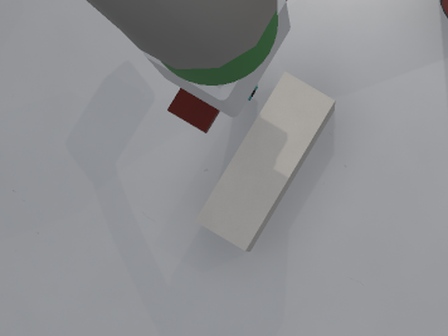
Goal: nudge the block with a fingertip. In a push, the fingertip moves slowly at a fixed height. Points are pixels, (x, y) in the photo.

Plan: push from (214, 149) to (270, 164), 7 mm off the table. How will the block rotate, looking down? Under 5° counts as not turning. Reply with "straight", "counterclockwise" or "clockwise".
straight
